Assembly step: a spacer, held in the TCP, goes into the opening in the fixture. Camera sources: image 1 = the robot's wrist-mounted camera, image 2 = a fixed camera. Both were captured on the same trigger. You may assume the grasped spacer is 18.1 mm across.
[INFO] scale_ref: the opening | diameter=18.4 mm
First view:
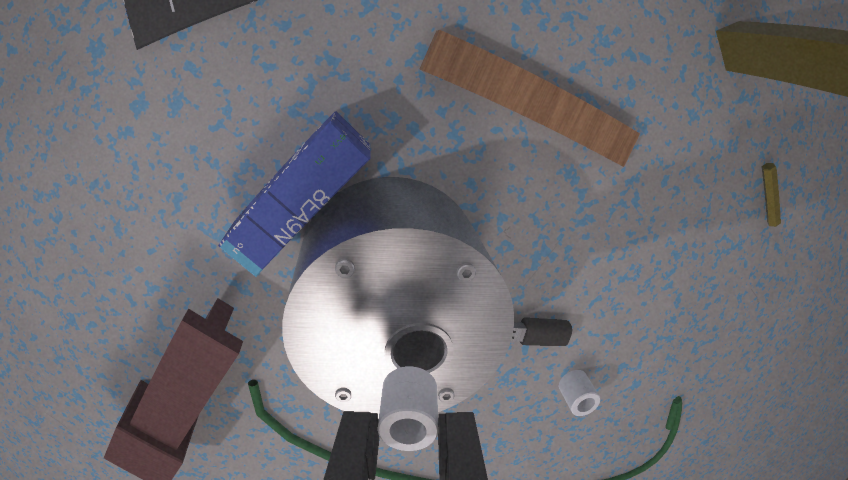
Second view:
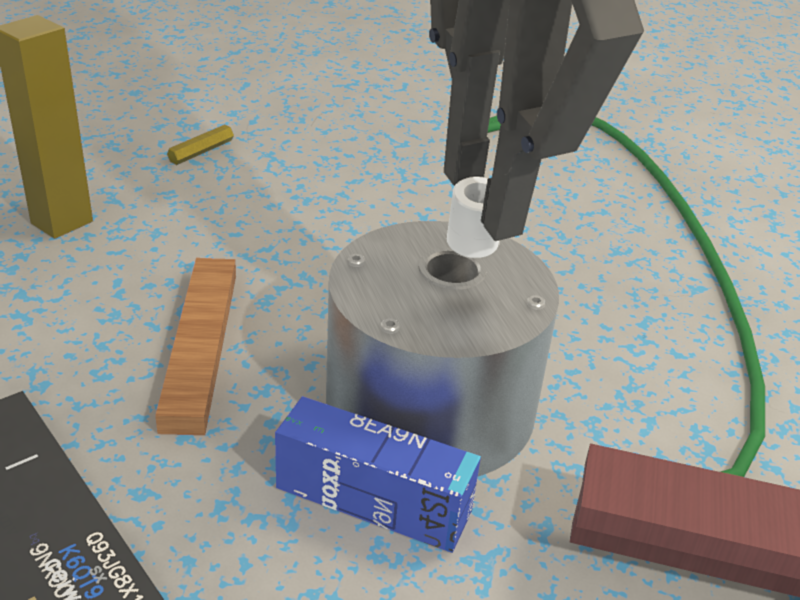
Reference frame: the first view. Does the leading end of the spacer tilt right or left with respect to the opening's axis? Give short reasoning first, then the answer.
Leading end at (409, 388)
20 mm back along its center line: (408, 429)
If it were straight, that would be at (416, 431)
The difference has a component of 7.9 px left
At about 3.36 px/mm, that's 7.9 / 3.36 = 2.4 mm
Its back end leans asin(2.4 / 20) = 7° that way, so its leading end points right
=> Right
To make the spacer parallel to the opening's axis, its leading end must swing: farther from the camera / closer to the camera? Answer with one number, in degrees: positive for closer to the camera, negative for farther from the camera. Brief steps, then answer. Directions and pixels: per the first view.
If it were straight, the spacer would be seen about 42° from end-on
It's seen about 39° from end-on
Its back end leans 42 - 39 = 3° closer to the camera, so its leading end points farther from the camera
=> +3
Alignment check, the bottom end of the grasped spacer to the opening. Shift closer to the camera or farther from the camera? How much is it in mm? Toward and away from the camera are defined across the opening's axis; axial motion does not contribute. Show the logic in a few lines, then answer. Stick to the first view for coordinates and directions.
The first view: leading end at (409, 388), opening at (419, 353)
The second view: leading end at (472, 240), opening at (452, 266)
Let g be the gap along the axis, d the offset away from the first view's camera, and s the offset to the right in the first view
s ≈ -5.2 mm
In the first view it looks 10.8 mm out along the axis: 0.62 g + 0.79 d + 0.02 s = 10.8
In the second view it looks 5.8 mm across the axis (right is positive): 0.79 d - 0.61 s = 5.8
Solving: g = 13.3 mm, d = 3.3 mm
=> Closer, 3.3 mm
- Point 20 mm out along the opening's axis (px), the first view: (426, 391)
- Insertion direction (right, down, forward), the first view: [-0.13, -0.40, 0.91]
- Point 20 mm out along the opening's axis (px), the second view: (458, 219)
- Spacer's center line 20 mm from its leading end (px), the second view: (479, 195)
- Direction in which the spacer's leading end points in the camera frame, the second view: [-0.07, 0.71, 0.70]
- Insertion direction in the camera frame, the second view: [-0.06, 0.80, 0.60]
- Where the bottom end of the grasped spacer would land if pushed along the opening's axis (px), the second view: (468, 271)
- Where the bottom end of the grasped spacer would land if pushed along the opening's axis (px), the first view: (405, 363)
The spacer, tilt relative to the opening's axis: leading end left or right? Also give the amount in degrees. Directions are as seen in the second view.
Left, 1°
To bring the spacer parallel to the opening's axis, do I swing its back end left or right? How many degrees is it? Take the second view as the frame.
Left, 1°
